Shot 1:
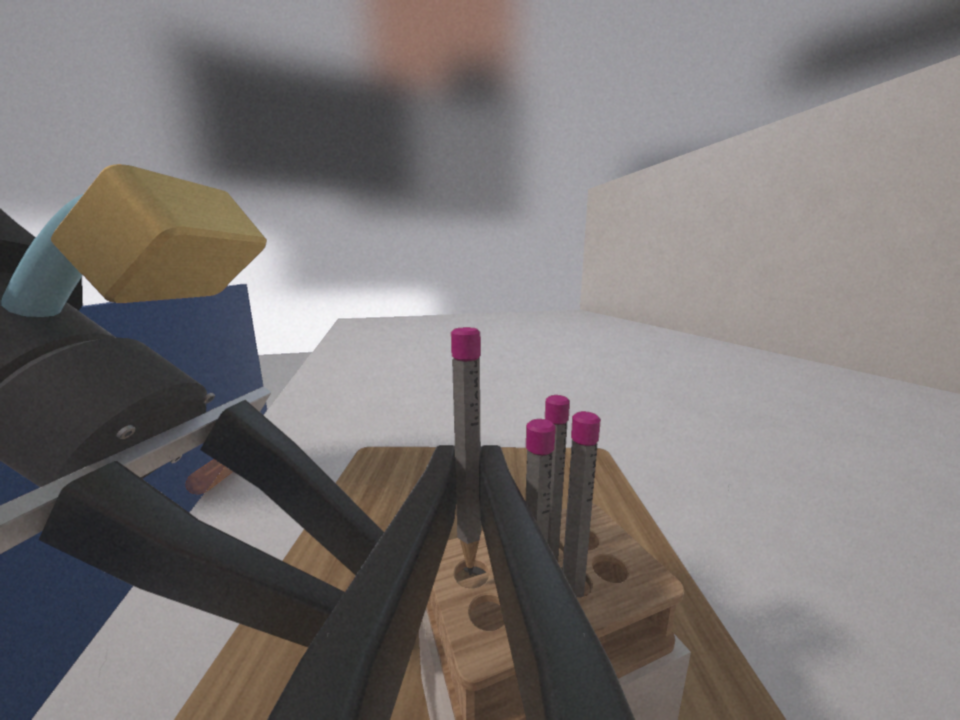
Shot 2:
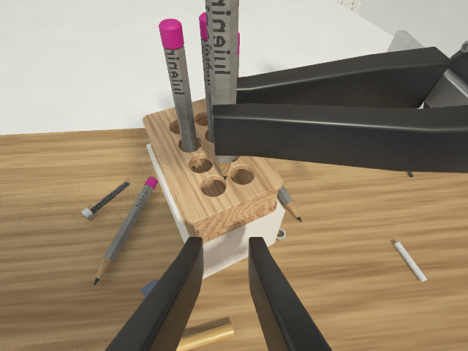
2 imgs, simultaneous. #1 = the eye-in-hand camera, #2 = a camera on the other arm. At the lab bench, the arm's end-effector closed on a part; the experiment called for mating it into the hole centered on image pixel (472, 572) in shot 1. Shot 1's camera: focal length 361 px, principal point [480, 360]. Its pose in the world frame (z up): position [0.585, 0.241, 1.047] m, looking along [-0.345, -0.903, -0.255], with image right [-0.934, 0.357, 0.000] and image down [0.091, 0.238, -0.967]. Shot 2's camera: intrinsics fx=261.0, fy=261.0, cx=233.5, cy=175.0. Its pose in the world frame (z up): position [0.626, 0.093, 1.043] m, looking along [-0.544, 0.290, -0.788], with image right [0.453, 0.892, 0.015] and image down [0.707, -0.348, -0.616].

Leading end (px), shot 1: [470, 574]
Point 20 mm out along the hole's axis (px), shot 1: [471, 532]
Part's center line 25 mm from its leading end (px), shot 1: [469, 521]
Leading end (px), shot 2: [225, 179]
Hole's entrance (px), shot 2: [213, 185]
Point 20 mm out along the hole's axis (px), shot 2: [211, 162]
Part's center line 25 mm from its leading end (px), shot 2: [224, 148]
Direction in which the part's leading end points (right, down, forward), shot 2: [-0.02, 0.61, 0.79]
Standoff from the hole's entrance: 5.8 mm
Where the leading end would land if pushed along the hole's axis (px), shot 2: [225, 185]
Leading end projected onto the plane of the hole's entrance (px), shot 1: [470, 586]
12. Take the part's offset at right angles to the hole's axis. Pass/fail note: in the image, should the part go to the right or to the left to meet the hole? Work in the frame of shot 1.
To the right
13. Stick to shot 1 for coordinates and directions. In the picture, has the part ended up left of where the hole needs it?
Yes
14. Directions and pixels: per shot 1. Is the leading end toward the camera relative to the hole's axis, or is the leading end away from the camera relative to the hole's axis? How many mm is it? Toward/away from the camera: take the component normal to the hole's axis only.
Toward, 6.7 mm
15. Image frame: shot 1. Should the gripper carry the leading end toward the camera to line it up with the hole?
No
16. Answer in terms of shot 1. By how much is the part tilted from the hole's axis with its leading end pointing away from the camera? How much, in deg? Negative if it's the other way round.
0.0
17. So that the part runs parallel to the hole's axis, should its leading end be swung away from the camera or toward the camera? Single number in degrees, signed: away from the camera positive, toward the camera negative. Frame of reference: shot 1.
0.0
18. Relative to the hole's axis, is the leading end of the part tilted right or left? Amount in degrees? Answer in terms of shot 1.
Right, 0.5°
